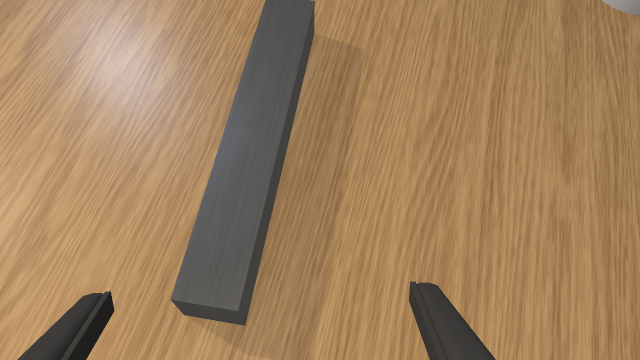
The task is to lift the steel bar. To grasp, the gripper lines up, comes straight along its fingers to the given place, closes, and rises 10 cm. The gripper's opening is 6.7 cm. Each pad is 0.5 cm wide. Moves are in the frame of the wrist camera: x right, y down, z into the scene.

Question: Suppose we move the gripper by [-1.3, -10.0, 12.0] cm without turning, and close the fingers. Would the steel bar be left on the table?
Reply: Yes.

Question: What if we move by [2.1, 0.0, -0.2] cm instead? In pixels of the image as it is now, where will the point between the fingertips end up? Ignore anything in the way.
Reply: [355, 297]

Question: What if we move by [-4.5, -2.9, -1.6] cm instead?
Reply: [20, 167]

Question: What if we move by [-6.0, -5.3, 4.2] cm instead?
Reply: [86, 93]

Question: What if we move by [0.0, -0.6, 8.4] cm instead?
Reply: [287, 231]

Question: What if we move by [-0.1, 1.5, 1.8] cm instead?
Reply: [267, 336]

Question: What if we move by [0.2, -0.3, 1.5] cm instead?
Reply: [276, 269]

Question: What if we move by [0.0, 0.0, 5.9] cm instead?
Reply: [282, 256]

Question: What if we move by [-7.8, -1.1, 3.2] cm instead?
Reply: [8, 232]
